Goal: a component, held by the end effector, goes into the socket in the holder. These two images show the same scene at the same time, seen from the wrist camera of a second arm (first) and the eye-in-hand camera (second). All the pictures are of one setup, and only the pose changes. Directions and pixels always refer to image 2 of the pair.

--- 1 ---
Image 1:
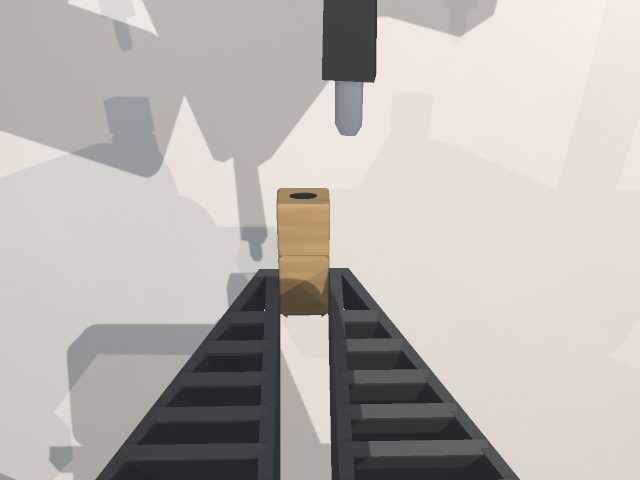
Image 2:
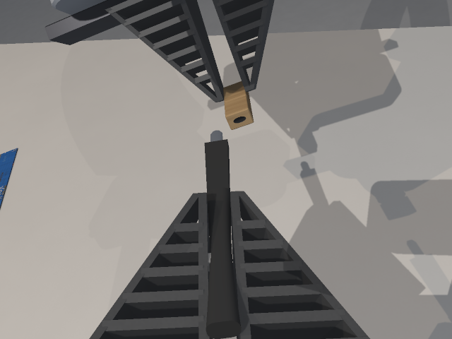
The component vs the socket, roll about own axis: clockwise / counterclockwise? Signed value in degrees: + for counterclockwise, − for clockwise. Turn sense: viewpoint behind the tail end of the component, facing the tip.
-11.6
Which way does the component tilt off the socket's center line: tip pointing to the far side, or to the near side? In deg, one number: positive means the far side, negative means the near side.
3.4
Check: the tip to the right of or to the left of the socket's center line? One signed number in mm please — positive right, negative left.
-8
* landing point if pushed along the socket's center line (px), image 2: (215, 111)
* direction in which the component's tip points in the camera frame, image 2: [-0.03, -0.55, 0.84]

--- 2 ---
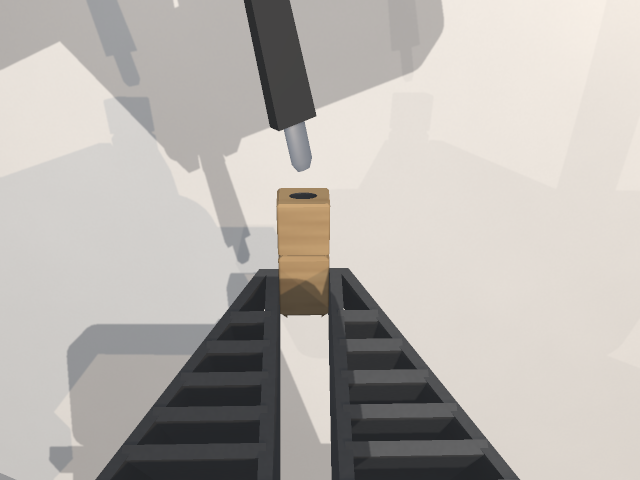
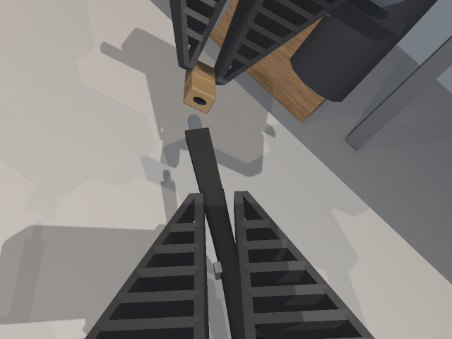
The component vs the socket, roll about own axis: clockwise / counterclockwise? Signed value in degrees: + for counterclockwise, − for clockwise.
30.7
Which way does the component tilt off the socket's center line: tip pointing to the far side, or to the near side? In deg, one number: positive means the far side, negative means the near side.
-5.5
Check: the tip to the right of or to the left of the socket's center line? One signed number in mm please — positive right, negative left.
-2
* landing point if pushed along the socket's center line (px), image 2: (193, 111)
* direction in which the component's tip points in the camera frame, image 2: [-0.19, -0.67, 0.72]

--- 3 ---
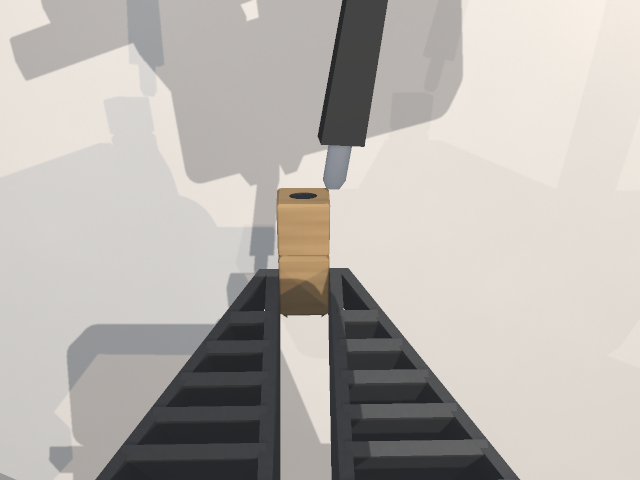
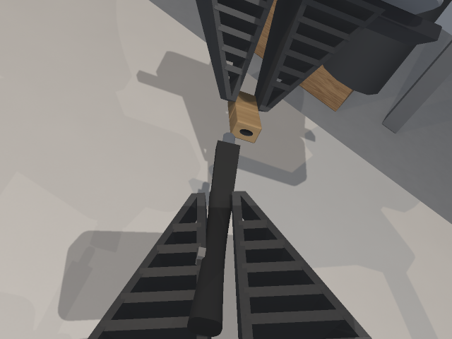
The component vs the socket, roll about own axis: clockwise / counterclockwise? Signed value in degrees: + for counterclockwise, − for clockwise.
8.7
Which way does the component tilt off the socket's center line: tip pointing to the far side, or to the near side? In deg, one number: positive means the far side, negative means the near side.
5.5
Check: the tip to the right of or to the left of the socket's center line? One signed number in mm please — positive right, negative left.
-6
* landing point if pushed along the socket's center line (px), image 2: (229, 133)
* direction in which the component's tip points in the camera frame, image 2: [0.08, -0.53, 0.85]

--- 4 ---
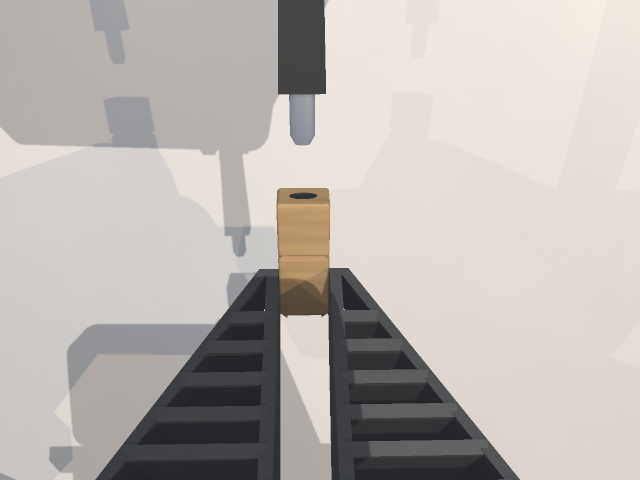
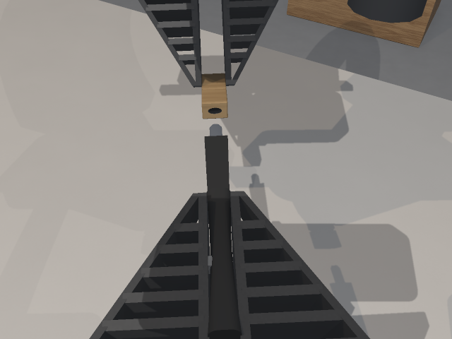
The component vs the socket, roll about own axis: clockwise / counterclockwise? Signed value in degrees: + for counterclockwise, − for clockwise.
0.0
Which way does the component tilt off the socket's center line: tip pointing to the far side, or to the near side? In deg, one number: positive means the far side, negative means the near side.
0.0
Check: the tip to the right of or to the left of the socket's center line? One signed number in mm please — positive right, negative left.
0
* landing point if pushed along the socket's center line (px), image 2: (214, 110)
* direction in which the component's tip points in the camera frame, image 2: [-0.03, -0.60, 0.80]

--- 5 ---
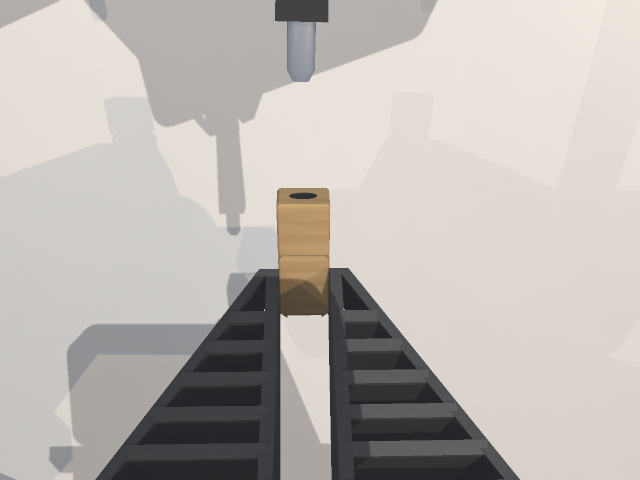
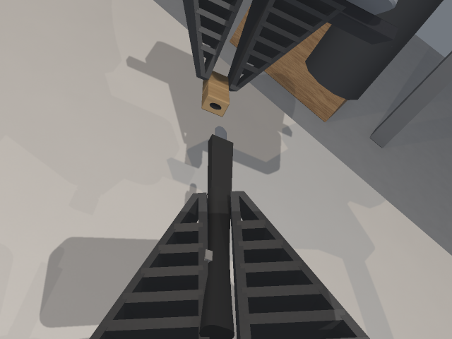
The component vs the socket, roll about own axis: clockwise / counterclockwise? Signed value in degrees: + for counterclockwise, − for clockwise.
-0.4
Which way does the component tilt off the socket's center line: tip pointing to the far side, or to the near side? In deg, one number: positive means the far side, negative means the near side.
1.0
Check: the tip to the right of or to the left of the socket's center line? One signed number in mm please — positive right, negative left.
2
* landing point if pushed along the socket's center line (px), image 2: (220, 98)
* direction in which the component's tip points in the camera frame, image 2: [0.01, -0.58, 0.82]

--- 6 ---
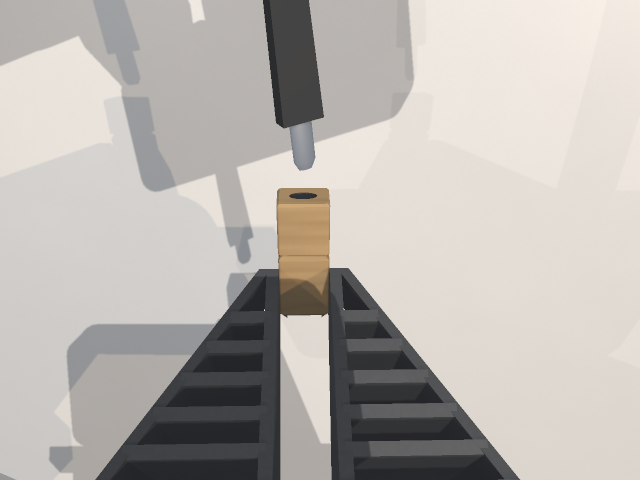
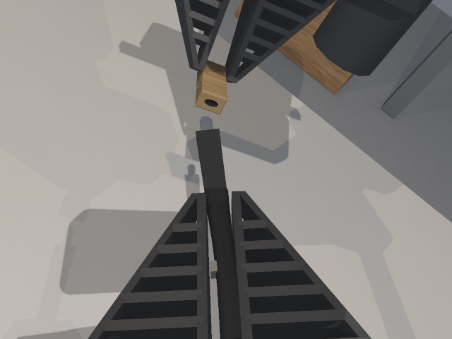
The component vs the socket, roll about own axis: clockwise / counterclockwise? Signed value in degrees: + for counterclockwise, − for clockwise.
25.5
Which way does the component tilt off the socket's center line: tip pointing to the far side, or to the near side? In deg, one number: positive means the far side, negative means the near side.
-1.9
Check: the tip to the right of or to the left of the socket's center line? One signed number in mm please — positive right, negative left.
-2
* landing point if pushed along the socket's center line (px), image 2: (205, 112)
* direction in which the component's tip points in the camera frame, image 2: [-0.11, -0.66, 0.75]
